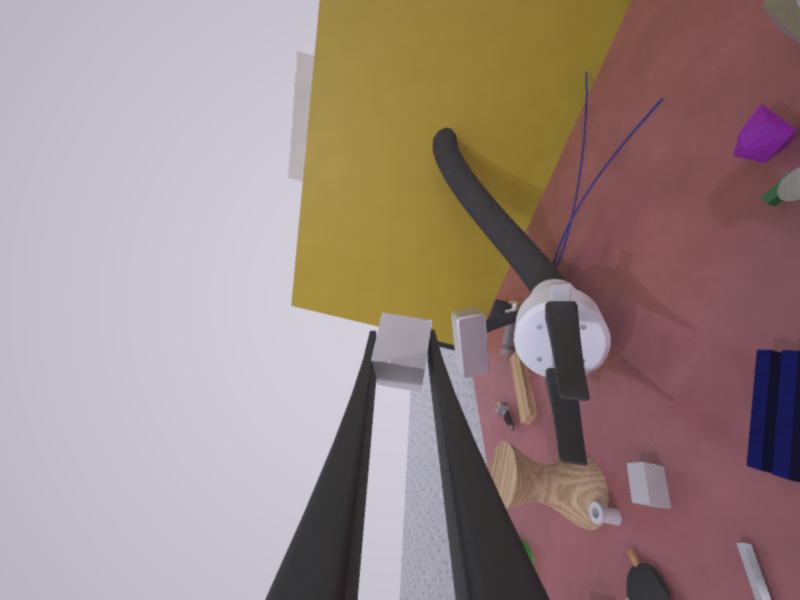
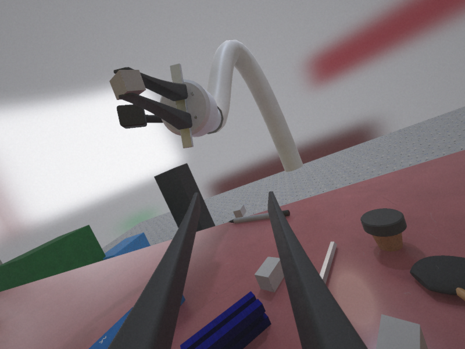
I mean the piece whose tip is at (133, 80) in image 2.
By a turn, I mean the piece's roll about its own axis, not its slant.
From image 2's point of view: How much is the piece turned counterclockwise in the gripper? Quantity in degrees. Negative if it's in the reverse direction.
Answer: +11

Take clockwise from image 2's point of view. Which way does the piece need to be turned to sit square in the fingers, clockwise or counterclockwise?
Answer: clockwise

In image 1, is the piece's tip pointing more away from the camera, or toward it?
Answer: away

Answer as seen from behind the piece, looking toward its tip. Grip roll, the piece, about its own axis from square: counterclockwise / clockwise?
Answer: clockwise
